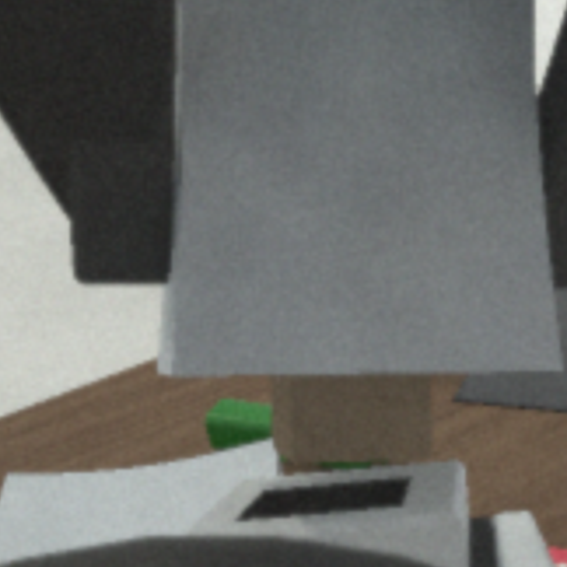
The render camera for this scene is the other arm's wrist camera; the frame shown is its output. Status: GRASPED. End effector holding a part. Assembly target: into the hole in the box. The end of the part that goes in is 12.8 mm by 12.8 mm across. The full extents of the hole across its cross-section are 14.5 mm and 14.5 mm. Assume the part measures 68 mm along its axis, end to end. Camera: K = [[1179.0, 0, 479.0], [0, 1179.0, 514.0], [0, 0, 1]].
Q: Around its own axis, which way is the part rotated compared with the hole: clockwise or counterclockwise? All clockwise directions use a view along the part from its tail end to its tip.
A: counterclockwise
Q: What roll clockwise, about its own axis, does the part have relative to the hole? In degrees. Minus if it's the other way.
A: -17
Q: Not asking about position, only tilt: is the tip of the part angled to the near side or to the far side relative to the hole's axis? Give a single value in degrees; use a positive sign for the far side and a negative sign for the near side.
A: -4
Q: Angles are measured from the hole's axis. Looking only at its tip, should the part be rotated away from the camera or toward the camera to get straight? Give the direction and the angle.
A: Away from the camera, 4°
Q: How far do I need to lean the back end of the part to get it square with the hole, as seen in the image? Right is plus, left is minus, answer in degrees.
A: -5°
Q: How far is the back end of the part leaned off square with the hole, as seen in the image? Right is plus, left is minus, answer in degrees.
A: 5°
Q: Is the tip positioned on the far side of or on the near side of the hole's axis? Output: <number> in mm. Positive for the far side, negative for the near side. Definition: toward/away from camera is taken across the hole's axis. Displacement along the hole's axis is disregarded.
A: +5.3
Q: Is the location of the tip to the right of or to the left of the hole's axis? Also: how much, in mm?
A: right, 2.4 mm
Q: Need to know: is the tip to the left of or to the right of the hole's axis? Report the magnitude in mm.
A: right, 2.4 mm
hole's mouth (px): (327, 497)
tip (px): (349, 455)
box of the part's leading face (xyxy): [276, 448, 427, 463]
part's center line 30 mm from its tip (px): (341, 128)
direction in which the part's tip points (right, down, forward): [0.01, 0.99, 0.14]
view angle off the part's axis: 85°
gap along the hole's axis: 2.8 mm
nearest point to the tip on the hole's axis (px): (324, 467)
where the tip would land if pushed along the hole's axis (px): (352, 485)
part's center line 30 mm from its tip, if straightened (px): (311, 126)
